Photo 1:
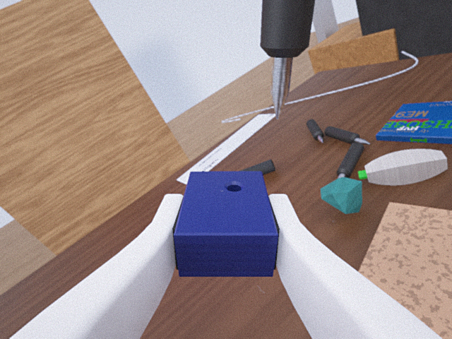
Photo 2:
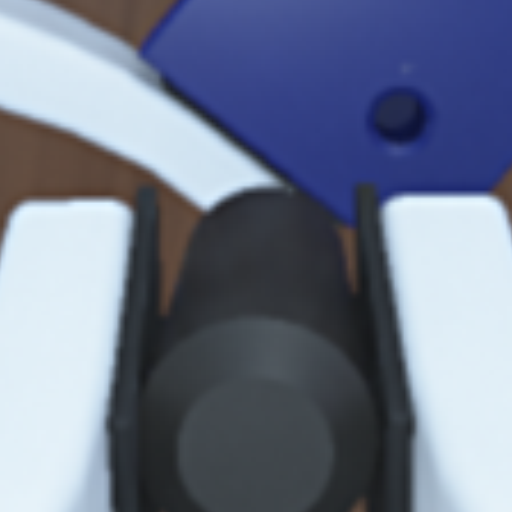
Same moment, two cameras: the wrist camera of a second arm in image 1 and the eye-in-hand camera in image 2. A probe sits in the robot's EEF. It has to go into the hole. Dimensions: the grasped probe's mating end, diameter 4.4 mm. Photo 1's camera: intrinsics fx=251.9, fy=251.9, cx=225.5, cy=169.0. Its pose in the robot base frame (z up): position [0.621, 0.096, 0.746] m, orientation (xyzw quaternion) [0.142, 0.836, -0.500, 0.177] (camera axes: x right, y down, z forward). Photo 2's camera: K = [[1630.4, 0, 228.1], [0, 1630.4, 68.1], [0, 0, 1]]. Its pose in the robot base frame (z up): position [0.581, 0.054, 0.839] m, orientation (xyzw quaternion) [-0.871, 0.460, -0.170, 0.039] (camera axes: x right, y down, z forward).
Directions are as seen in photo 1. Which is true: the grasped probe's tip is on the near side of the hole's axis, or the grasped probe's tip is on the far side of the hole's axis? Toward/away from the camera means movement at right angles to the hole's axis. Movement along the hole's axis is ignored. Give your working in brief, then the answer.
Tip at (277, 118), hole at (234, 186)
Gap along the axis ≈ 25.0 mm
Pushed straight in, it lands at (269, 199)
Its miss has a component of 10.8 px to the near side
Scale that way ≈ 1.77 px/mm
Offset = 10.8 / 1.77 = 6.1 mm
Final answer: Near side

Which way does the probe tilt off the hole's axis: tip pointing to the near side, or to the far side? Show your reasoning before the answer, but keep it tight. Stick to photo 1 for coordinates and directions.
If it were straight, the probe would be seen about 73° from end-on
It's seen about 70° from end-on
Its rear end leans 73 - 70 = 3° to the near side, so its tip points to the far side
Final answer: Far side
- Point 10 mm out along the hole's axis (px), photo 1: (234, 158)
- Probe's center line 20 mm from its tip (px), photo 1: (285, 28)
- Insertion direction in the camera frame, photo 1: [0.00, 0.88, 0.48]
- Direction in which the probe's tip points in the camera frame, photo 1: [0.02, 0.86, 0.52]
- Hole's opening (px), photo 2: (401, 121)
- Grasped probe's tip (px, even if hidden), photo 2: (267, 219)
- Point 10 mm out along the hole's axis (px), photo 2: (412, 140)
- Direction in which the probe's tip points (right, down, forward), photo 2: [0.03, -0.09, 1.00]
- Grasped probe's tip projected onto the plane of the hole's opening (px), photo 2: (264, 158)

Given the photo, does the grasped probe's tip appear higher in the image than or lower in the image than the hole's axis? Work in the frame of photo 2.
Lower
